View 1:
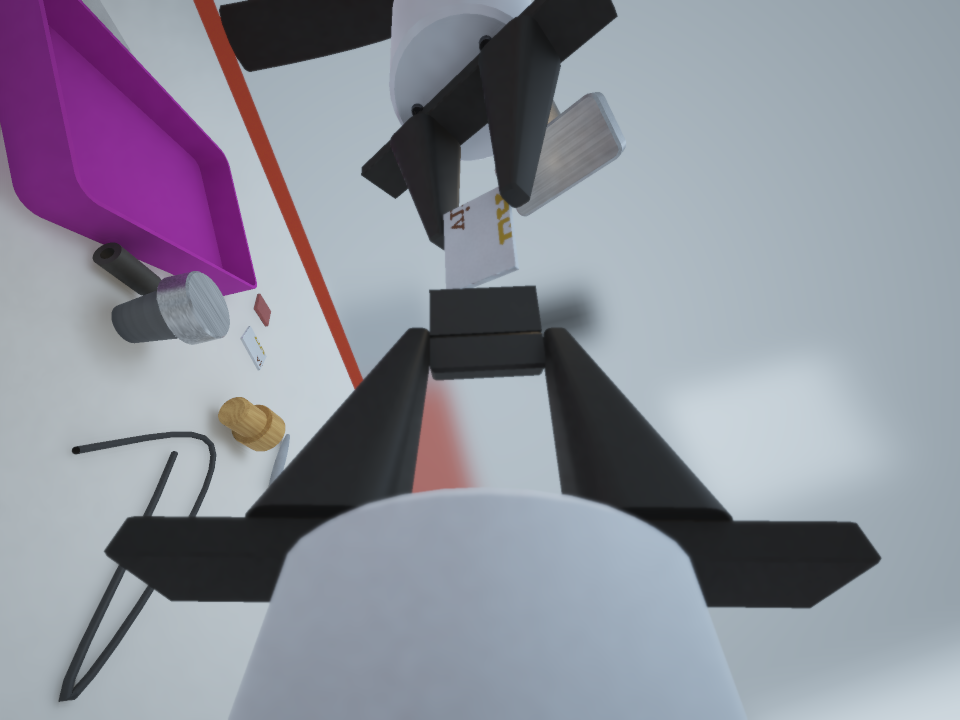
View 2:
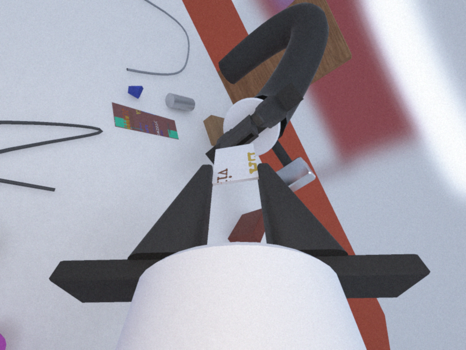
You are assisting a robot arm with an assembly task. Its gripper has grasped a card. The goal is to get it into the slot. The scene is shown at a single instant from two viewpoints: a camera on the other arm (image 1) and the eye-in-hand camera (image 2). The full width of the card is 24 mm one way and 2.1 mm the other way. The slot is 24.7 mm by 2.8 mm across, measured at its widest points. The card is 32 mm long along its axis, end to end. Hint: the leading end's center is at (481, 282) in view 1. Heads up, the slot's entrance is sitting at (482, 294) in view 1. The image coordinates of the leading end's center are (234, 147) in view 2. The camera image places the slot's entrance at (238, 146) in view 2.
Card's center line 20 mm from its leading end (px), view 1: (477, 229)
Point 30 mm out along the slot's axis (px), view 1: (476, 212)
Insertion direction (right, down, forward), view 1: [0.06, 0.91, -0.40]
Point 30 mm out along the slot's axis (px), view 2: (240, 174)
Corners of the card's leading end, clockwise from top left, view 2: (215, 149), (253, 143), (253, 146), (216, 151)
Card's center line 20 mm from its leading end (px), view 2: (235, 166)
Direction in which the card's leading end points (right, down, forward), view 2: [-0.01, -0.64, 0.77]
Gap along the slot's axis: 7 mm
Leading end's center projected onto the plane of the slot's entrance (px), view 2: (234, 142)
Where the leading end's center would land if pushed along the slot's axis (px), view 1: (482, 302)
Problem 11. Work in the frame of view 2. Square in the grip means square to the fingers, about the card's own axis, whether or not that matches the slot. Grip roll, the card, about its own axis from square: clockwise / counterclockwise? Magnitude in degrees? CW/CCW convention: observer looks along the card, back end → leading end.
9° counterclockwise
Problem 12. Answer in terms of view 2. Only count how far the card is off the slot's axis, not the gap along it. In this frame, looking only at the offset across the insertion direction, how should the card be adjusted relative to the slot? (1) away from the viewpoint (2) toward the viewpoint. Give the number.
1
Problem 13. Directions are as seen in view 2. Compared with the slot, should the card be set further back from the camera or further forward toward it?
Further back
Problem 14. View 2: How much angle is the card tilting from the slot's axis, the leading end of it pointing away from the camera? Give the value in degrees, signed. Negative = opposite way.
0
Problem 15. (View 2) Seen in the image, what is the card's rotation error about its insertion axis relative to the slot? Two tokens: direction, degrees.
clockwise 32
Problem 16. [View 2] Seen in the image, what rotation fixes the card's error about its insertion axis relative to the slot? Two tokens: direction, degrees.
anticlockwise 32
